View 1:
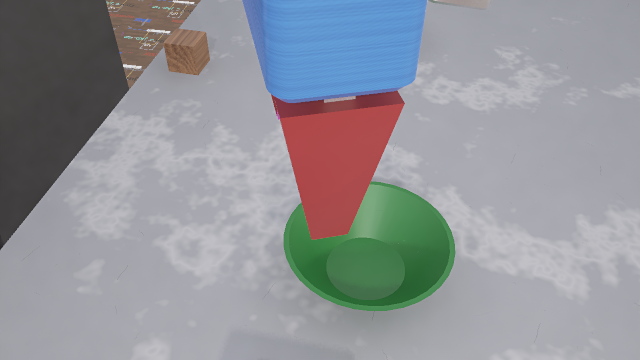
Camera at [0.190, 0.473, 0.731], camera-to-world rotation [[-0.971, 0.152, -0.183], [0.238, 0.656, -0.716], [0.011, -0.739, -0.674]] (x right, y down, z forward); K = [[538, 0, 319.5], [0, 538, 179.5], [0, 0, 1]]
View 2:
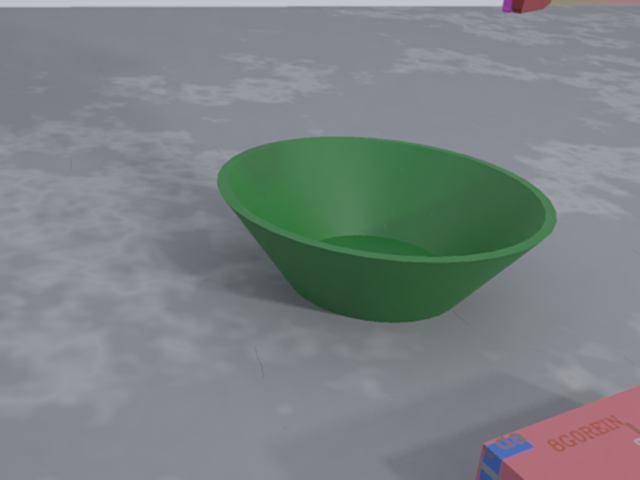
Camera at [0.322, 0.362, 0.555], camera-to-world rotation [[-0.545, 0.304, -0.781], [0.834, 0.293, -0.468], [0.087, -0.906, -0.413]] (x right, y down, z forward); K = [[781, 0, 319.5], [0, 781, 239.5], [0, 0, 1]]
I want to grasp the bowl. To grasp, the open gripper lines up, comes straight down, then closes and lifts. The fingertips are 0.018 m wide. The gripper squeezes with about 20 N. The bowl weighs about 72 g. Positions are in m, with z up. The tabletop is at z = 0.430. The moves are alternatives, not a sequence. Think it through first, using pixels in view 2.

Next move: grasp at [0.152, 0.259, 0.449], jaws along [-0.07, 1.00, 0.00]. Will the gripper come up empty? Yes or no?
Open fingertips: [179, 242] and [473, 343]
Their height above the table: 0.019 m
Way in: clear.
The fingers overlap it by 0.015 m from their tips.
They meet a corner or a slope.
That's too steep for friction to hold.
Answer: Yes

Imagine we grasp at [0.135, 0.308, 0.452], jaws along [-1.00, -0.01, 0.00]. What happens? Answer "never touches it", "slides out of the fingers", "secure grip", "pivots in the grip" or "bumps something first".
Open fingertips: [418, 398] and [551, 257]
Their height above the table: 0.022 m
Way in: a finger hits the bowl at [543, 218].
Answer: bumps something first
